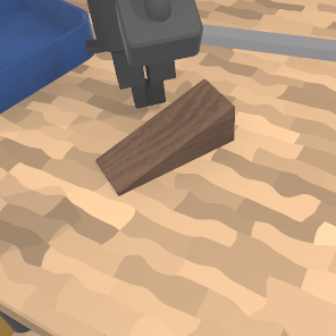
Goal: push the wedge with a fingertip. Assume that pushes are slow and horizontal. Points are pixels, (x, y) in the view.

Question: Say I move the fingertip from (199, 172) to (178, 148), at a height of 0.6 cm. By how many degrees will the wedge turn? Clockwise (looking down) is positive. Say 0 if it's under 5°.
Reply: 12
